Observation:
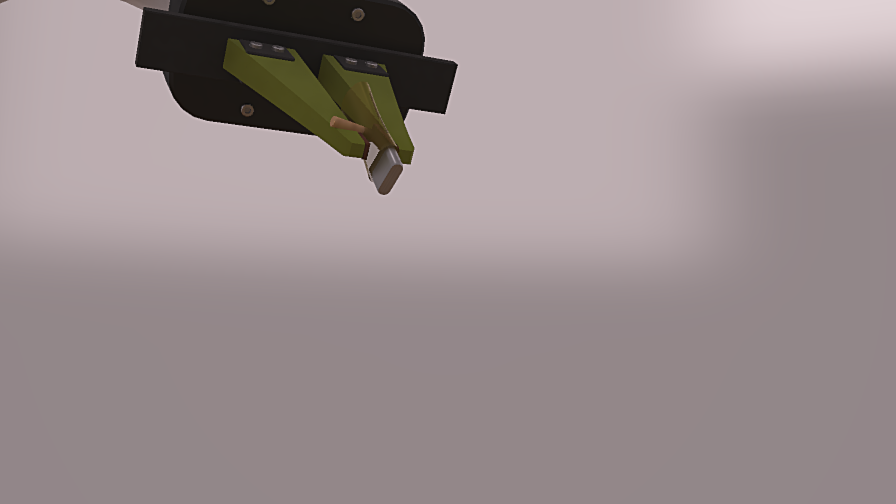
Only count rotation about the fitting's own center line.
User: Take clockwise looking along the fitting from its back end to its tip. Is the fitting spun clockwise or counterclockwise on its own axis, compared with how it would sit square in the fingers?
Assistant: Counterclockwise
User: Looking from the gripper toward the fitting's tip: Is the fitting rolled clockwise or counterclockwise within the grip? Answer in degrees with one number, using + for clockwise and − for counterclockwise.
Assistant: -12
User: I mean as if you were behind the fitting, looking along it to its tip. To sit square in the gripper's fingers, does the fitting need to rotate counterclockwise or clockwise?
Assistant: Clockwise
